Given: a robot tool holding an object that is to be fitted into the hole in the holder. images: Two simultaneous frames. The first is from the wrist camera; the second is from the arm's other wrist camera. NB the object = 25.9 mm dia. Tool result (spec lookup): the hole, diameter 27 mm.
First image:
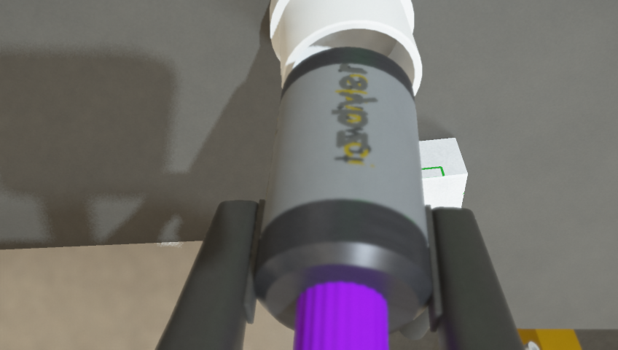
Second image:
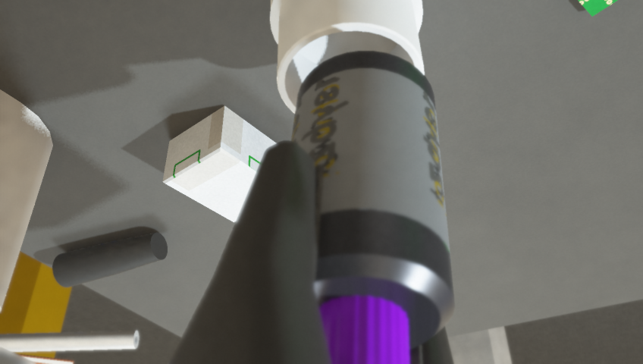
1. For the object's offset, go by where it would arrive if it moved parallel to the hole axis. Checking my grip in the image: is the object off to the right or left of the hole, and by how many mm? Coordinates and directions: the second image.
Right, 2.7 mm
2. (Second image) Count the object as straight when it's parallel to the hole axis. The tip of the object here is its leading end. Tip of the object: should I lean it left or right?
Left.
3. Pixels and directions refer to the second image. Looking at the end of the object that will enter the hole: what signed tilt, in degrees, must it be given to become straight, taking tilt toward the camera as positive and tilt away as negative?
6.3°
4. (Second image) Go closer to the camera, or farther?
Farther.
